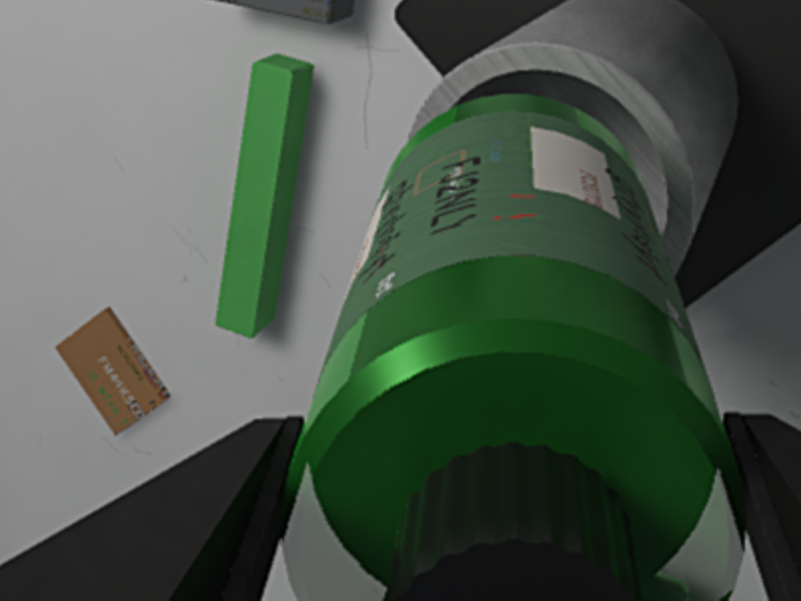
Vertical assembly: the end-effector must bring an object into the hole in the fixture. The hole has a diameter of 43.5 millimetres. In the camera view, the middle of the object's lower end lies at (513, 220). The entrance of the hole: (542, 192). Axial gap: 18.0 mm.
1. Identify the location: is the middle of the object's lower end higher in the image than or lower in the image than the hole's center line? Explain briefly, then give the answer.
Leading end at (513, 220), hole at (542, 192)
Gap along the axis ≈ 18.0 mm
Pushed straight in, it lands at (545, 183)
Its miss has a component of 9.1 px up in the image
Scale that way ≈ 5.56 px/mm
Offset = 9.1 / 5.56 = 1.6 mm
=> Higher
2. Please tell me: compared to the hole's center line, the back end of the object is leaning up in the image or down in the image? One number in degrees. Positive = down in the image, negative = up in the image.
2
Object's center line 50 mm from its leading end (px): (514, 403)
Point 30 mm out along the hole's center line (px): (485, 259)
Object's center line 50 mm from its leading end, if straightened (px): (376, 376)
